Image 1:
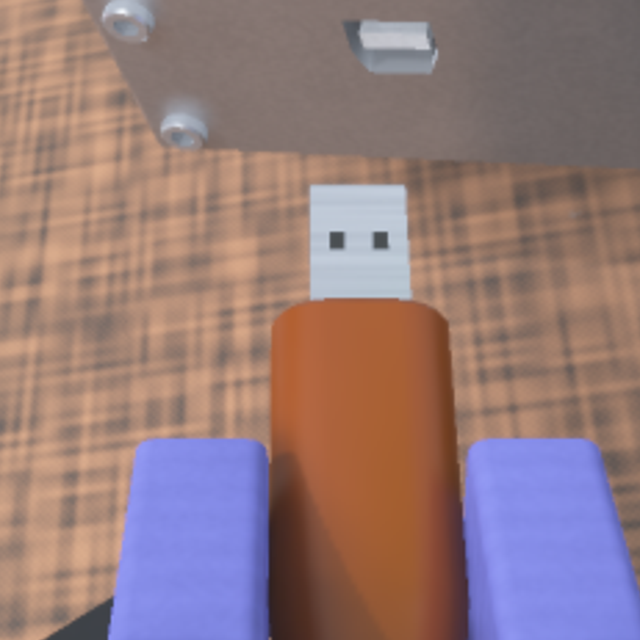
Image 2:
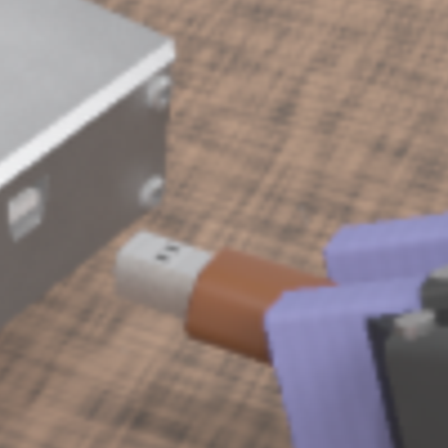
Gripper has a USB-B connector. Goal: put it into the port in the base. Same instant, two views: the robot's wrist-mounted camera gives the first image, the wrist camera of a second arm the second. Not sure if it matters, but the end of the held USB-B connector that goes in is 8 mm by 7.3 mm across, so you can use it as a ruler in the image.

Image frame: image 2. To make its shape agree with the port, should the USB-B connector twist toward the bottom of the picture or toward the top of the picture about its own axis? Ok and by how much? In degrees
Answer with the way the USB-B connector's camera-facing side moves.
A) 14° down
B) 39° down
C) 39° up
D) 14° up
A
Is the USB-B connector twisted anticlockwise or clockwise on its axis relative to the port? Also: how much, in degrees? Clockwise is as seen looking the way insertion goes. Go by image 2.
Clockwise, 14°
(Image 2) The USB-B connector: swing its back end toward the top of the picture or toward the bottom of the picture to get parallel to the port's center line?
Down
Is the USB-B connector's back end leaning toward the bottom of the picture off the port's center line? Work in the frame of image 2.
No
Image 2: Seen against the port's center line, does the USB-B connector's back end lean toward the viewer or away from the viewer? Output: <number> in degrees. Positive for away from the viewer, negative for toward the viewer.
10
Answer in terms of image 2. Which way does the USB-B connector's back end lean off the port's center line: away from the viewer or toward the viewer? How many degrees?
Away, 10°
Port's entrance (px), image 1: (393, 47)
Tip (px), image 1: (355, 207)
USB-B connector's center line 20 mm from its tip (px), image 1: (362, 421)
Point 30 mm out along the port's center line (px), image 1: (326, 334)
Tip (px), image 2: (124, 264)
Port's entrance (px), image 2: (27, 210)
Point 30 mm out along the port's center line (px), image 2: (200, 298)
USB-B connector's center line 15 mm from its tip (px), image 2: (225, 297)
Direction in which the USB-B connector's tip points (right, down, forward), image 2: [-0.90, -0.34, 0.27]
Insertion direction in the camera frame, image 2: [-0.78, -0.47, 0.41]
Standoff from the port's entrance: 17.3 mm
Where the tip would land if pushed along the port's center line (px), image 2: (26, 214)
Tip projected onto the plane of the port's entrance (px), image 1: (391, 51)
